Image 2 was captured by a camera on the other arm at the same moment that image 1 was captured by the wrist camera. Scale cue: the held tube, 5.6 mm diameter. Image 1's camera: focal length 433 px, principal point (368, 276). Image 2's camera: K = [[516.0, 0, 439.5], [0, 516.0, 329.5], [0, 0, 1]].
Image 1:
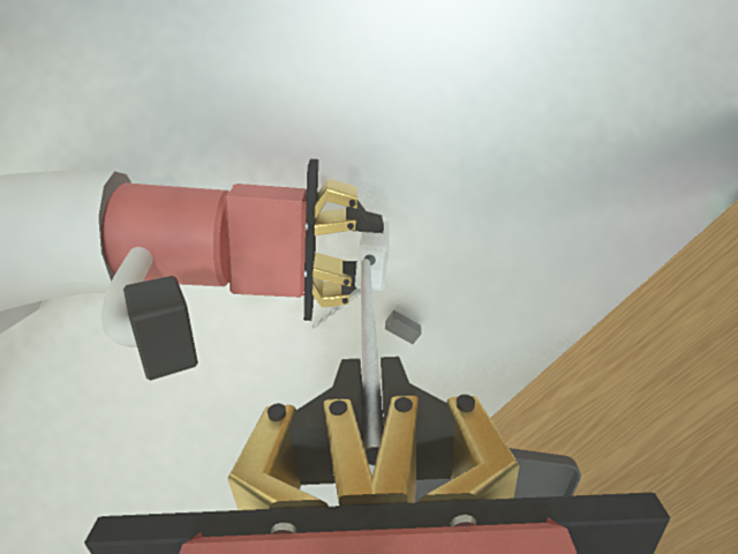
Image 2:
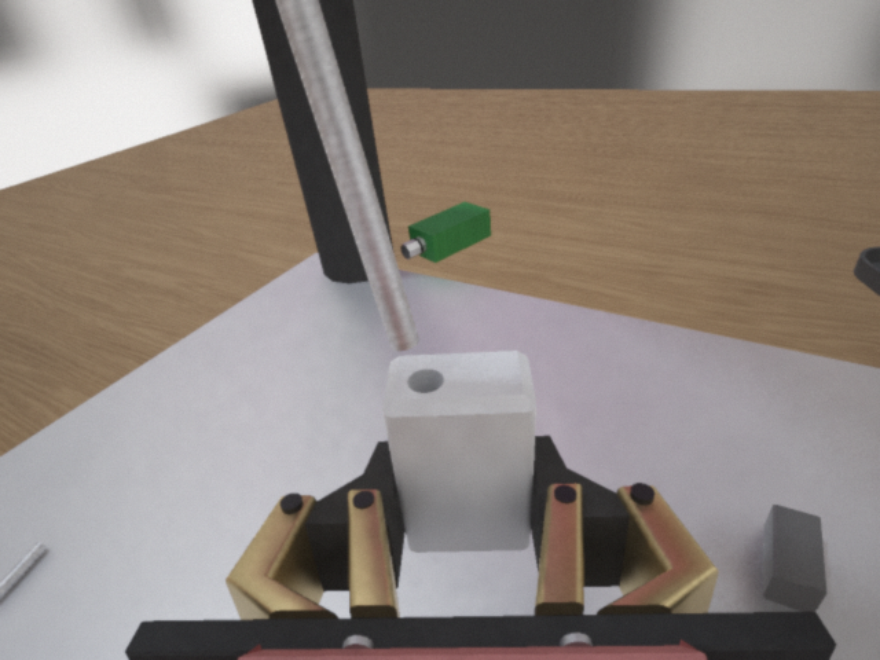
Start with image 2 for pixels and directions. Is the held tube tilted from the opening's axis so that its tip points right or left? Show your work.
Tip at (405, 342)
50 mm back along its center line: (313, 50)
If it were straight, that would be at (363, 43)
The difference has a component of 53.2 px left
At about 7.29 px/mm, that's 53.2 / 7.29 = 7.3 mm
Its back end leans asin(7.3 / 50) = 8° that way, so its tip points right
Answer: right

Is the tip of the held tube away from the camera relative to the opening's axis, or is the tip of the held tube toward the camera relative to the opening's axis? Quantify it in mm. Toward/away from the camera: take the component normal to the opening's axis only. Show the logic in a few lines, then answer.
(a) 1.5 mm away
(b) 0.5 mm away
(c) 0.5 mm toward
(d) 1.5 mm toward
Image 2: tip at (405, 342), opening at (425, 380)
Image 1: tip at (365, 263), opening at (369, 260)
Let g be the gap along the axis, d the offset away from image 2's camera, and s the offset to the right in image 2
s ≈ -3.1 mm
In image 2 it looks 7.6 mm out along the axis: 0.76 g + 0.65 d + 0.01 s = 7.6
In image 1 it looks -2.1 mm across the axis (right is positive): 0.98 d + 0.2 s = -2.1
Solving: g = 11.3 mm, d = -1.5 mm
Answer: d

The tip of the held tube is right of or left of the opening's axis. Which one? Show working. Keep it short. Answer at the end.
Tip at (405, 342), opening at (425, 380)
Gap along the axis ≈ 11.3 mm
Pushed straight in, it lands at (411, 387)
Its miss has a component of 15.1 px left
Scale that way ≈ 4.92 px/mm
Offset = 15.1 / 4.92 = 3.1 mm
Answer: left

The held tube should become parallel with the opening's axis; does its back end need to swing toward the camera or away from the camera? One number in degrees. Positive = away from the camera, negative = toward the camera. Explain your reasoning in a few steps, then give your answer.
If it were straight, the held tube would be seen about 54° from end-on
It's seen about 60° from end-on
Its back end leans 60 - 54 = 6° away from the camera, so its tip points toward the camera
Answer: -6
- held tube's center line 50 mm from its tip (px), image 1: (366, 293)
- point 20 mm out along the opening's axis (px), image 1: (367, 274)
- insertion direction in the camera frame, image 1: [0.07, -0.45, 0.89]
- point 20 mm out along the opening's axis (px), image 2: (415, 297)
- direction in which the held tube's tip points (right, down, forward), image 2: [0.23, 0.84, 0.49]
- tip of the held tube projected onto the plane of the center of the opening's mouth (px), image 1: (366, 255)

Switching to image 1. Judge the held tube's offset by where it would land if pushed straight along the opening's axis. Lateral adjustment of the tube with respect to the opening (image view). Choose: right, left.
Right

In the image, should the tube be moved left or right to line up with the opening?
Right
